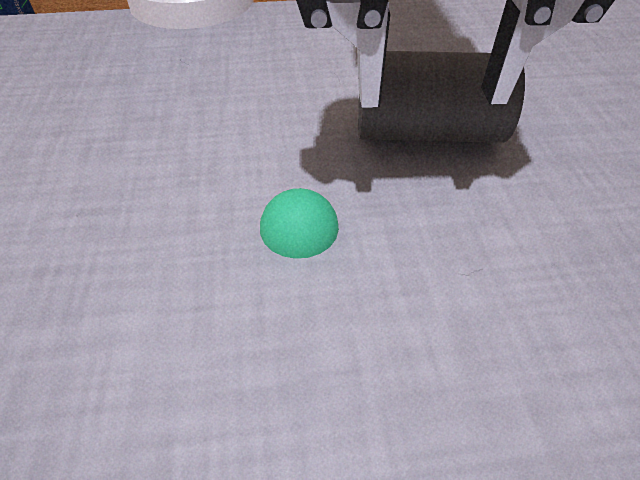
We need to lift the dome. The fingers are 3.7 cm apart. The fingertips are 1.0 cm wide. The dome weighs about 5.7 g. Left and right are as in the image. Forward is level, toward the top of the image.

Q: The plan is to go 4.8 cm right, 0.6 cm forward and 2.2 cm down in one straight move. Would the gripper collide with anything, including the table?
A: No
